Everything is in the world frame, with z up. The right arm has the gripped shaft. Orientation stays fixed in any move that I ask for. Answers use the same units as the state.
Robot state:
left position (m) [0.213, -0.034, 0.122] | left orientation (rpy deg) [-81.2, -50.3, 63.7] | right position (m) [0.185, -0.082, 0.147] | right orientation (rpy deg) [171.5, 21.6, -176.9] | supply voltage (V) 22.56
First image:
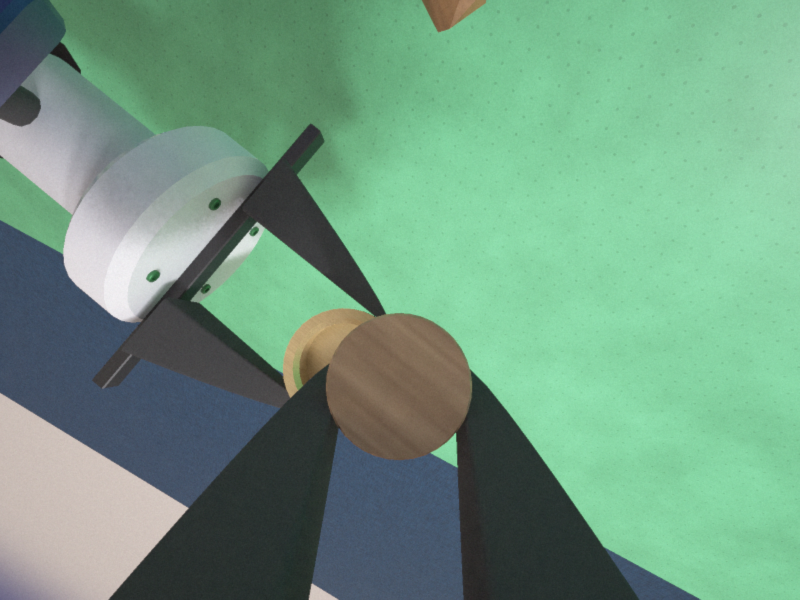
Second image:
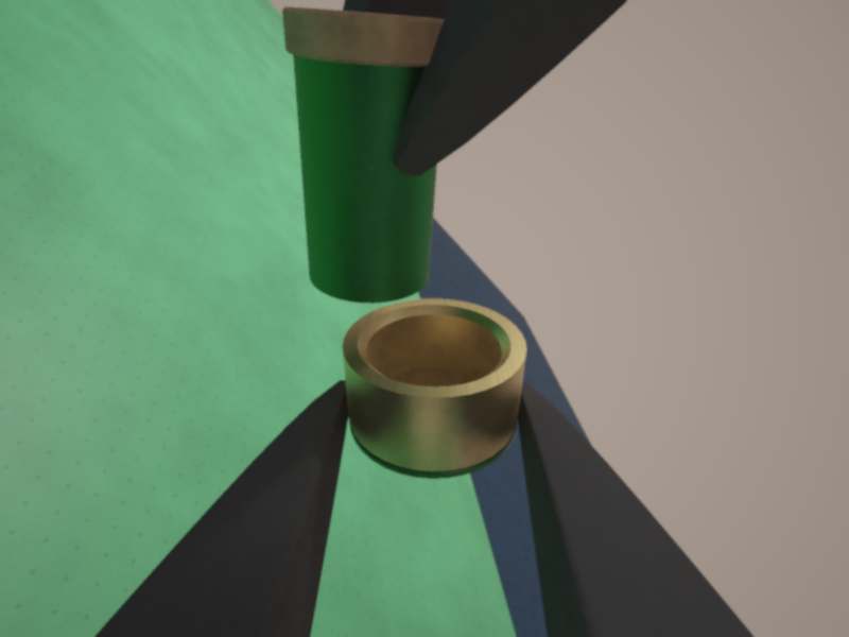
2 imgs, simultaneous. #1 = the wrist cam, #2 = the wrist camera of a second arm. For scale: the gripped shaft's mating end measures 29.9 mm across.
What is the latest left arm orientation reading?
[-81.2, -50.3, 63.7]
